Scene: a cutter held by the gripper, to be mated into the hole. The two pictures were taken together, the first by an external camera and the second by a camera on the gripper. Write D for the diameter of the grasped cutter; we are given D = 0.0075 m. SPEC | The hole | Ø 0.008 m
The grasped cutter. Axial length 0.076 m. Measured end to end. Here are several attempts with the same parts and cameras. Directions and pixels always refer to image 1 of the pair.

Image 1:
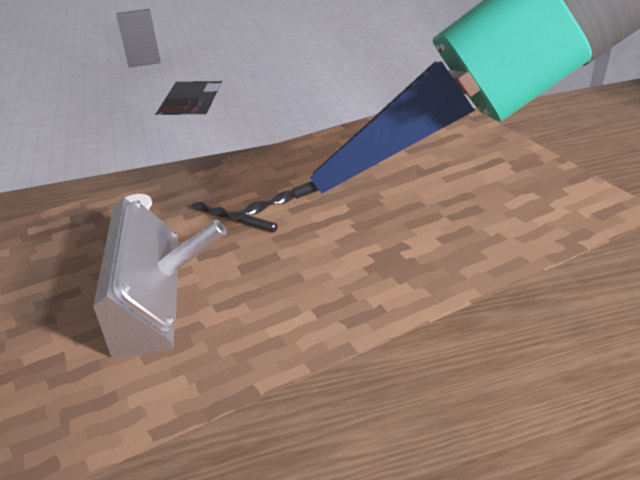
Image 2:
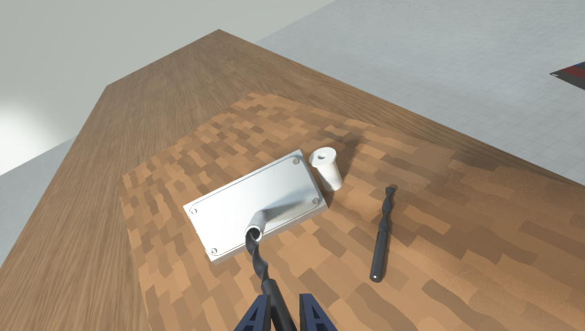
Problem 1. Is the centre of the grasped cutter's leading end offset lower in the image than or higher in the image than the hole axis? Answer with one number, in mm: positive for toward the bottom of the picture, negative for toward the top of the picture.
-1
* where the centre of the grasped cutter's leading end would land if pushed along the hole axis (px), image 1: [218, 225]

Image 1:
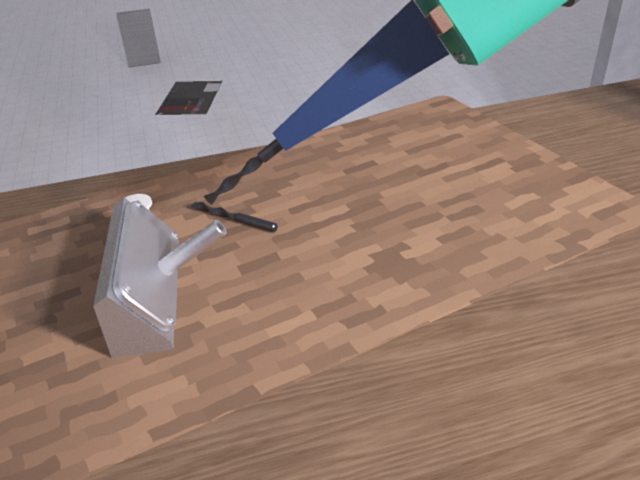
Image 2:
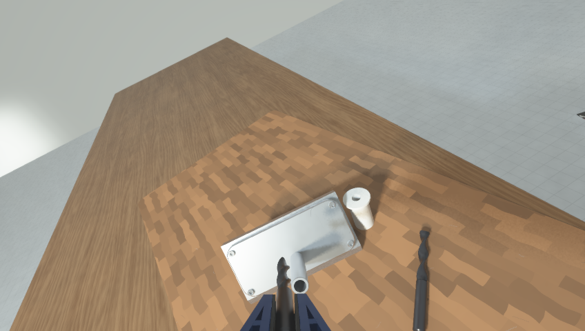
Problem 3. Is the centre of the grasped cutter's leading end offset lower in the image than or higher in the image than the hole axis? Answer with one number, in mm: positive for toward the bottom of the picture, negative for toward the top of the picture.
-18
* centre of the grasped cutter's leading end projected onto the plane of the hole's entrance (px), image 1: [197, 207]

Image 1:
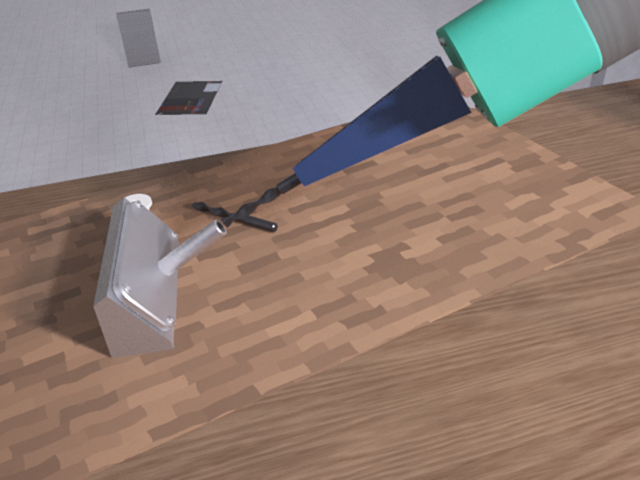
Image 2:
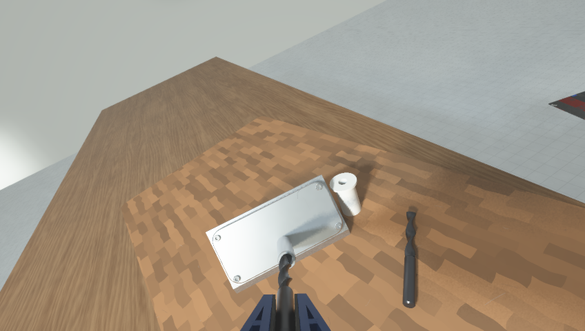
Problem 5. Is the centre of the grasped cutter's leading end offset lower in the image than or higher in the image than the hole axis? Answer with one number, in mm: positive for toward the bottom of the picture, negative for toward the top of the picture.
-1
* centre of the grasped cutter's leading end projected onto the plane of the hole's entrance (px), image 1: [219, 226]

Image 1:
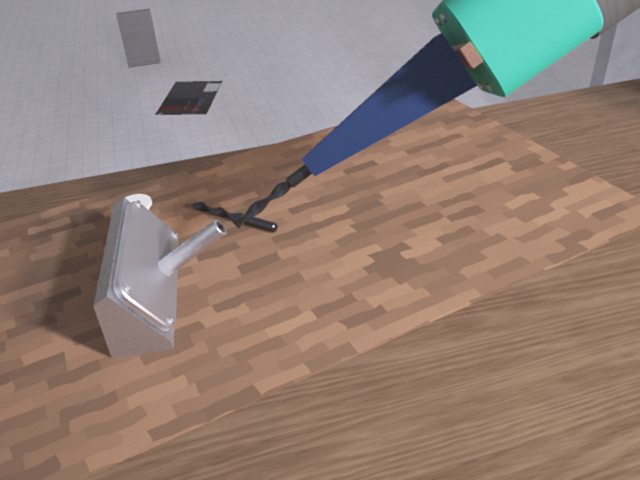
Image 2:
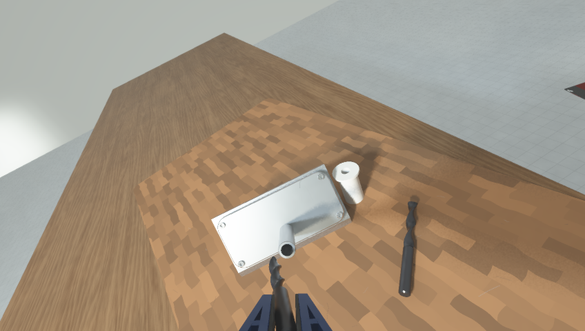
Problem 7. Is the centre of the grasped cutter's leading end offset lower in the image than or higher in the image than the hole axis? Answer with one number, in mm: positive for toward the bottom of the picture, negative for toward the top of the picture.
4
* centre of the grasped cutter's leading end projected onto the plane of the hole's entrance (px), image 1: [221, 234]
